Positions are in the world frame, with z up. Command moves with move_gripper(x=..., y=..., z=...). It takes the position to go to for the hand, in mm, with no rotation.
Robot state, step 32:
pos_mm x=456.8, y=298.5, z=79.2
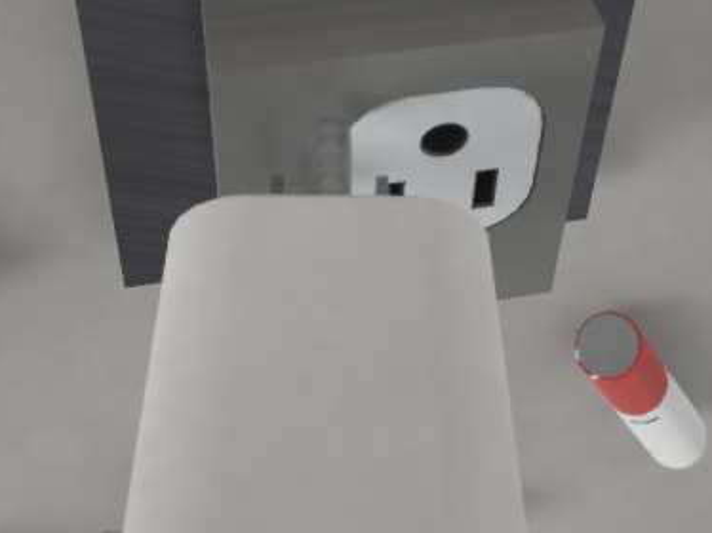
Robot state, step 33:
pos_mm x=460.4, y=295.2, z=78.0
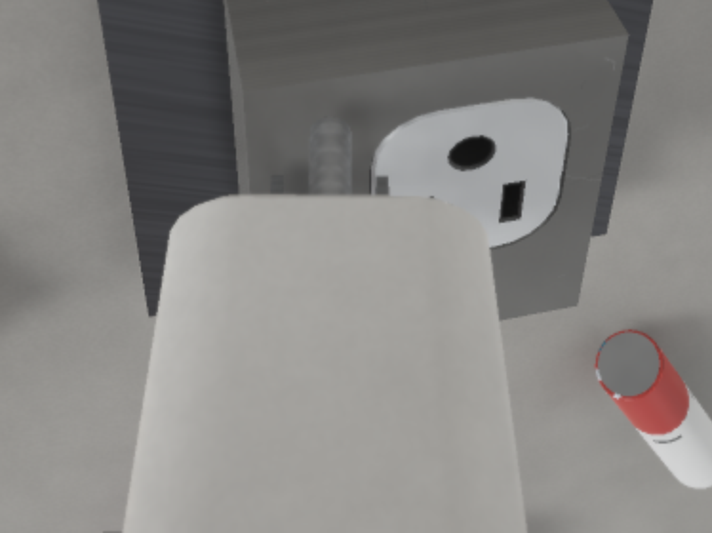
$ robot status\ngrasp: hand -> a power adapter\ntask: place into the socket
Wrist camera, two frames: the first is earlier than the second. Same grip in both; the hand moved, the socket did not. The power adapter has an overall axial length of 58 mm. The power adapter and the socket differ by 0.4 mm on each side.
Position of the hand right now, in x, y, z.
x=460.4, y=295.2, z=78.0
